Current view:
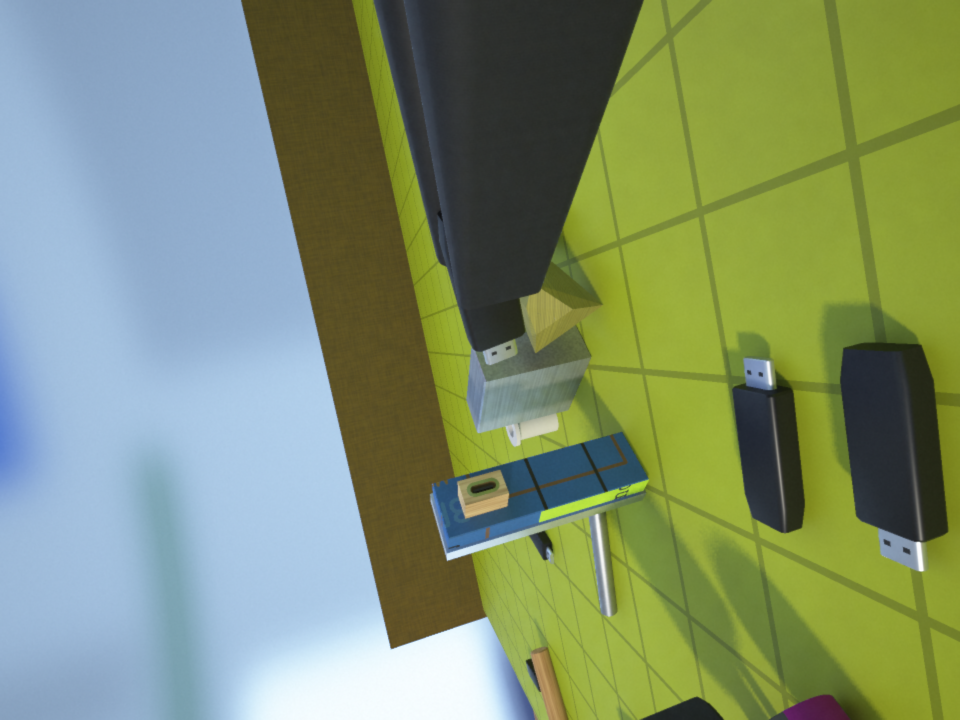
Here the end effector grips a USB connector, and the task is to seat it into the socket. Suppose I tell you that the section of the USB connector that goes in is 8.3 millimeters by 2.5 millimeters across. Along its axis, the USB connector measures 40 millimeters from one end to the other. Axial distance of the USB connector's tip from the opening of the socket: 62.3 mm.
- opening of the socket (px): (483, 487)
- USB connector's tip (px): (501, 357)
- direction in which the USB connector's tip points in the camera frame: [0.19, 0.72, 0.67]
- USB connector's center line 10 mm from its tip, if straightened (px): (504, 329)
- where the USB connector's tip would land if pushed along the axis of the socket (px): (491, 480)
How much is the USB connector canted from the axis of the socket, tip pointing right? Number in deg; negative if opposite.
13
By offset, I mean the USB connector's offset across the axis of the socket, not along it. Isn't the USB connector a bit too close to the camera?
No
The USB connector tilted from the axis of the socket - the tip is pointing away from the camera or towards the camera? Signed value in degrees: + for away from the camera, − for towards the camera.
-6
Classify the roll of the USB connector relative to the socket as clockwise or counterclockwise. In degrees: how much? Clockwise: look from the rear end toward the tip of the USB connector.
2 deg counterclockwise
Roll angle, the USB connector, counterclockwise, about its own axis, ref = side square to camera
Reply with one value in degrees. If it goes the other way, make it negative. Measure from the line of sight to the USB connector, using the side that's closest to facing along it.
12
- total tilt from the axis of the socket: 15 deg
